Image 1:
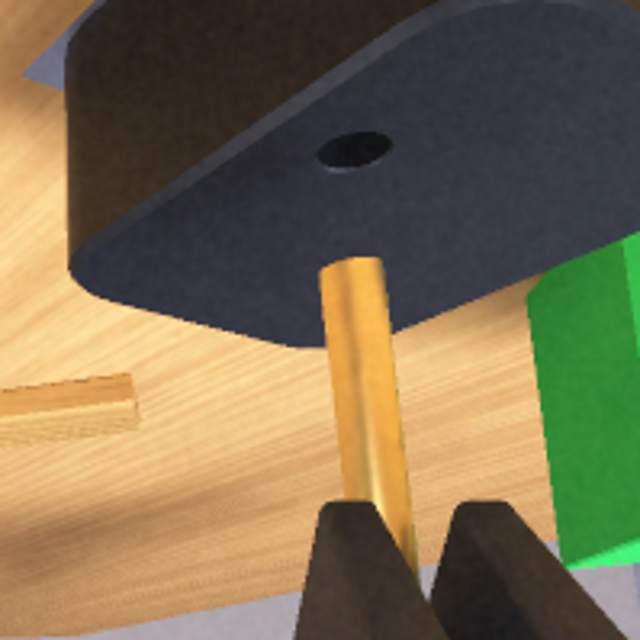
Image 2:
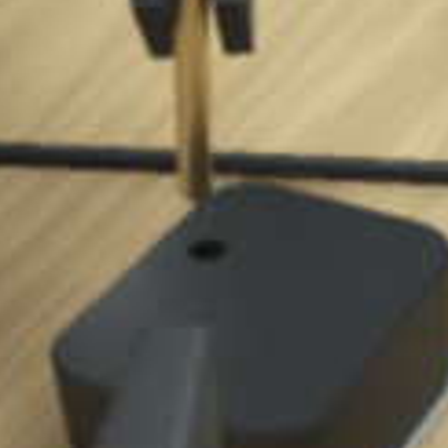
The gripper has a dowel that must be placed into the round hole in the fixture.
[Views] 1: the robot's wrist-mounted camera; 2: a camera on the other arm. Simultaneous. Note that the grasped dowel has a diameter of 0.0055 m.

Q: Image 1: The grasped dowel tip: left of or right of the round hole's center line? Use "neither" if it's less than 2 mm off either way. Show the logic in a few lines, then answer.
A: Leading end at (350, 268), round hole at (353, 152)
Gap along the axis ≈ 11.2 mm
Pushed straight in, it lands at (344, 153)
Its miss has a component of 9.1 px left
Scale that way ≈ 11.64 px/mm
Offset = 9.1 / 11.64 = 0.8 mm
Final answer: neither
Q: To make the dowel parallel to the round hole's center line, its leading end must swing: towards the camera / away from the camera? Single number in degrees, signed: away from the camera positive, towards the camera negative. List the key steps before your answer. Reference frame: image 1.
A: If it were straight, the dowel would be seen about 66° from end-on
It's seen about 72° from end-on
Its back end leans 72 - 66 = 6° away from the camera, so its leading end points towards the camera
Final answer: 6
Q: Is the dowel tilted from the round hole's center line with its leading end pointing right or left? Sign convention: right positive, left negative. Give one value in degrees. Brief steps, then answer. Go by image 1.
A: Leading end at (350, 268)
20 mm back along its center line: (376, 487)
If it were straight, that would be at (361, 484)
The difference has a component of 14.1 px right
At about 12.02 px/mm, that's 14.1 / 12.02 = 1.2 mm
Its back end leans asin(1.2 / 20) = 3° that way, so its leading end points left
Final answer: -3
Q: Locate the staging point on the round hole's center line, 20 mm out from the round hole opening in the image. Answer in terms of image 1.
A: (364, 361)
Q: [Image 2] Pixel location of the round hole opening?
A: (207, 249)
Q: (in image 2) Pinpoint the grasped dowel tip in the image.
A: (195, 193)
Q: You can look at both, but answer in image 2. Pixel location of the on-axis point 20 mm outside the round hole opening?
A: (194, 146)
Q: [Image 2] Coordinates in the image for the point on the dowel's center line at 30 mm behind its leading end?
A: (191, 31)
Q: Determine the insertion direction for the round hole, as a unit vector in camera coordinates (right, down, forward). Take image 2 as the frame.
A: [0.03, 0.74, 0.68]
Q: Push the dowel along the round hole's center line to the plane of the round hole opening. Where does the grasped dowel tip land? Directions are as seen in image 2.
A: (202, 249)
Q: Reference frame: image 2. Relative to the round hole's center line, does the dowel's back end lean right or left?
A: right
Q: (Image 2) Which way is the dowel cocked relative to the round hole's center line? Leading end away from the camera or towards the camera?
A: away
